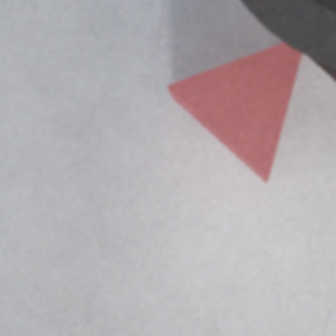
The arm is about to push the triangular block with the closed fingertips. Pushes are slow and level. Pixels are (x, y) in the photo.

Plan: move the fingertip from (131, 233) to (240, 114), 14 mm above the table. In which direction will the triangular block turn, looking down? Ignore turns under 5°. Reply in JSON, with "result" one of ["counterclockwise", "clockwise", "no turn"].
{"result": "no turn"}
